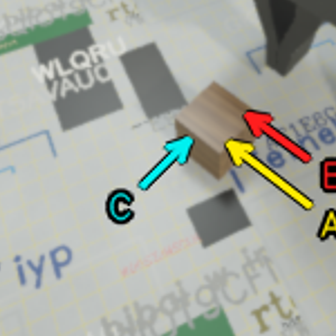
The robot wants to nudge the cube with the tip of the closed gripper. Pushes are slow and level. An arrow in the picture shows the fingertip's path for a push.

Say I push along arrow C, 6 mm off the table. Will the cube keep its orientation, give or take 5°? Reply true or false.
false
